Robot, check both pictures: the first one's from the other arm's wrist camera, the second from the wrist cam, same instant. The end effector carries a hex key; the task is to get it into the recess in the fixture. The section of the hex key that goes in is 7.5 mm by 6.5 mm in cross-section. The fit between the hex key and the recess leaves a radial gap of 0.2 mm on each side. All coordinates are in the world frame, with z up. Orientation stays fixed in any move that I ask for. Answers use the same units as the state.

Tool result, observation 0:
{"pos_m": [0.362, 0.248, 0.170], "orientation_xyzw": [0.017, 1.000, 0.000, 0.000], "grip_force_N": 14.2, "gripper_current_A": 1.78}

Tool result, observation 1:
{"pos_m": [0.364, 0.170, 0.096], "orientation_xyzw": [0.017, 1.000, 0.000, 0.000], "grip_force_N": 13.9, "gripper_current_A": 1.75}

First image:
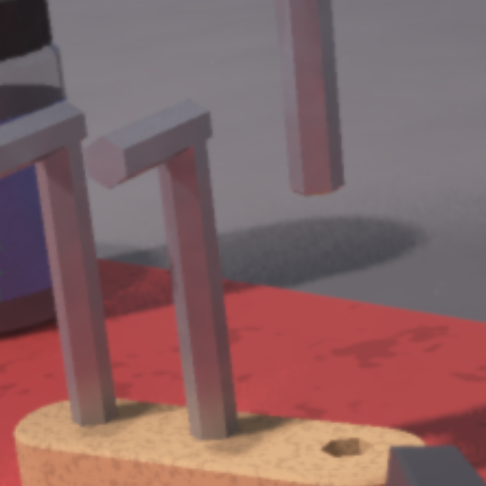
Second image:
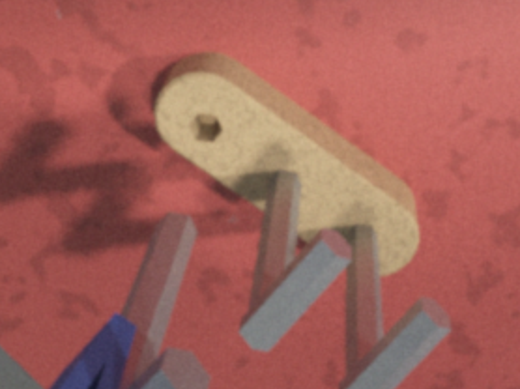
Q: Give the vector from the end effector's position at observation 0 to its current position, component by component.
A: [0.002, -0.078, -0.074]

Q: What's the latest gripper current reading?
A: 1.75 A

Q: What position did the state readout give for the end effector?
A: [0.364, 0.170, 0.096]

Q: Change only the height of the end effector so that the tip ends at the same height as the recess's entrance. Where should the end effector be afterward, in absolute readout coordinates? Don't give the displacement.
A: [0.364, 0.170, 0.057]
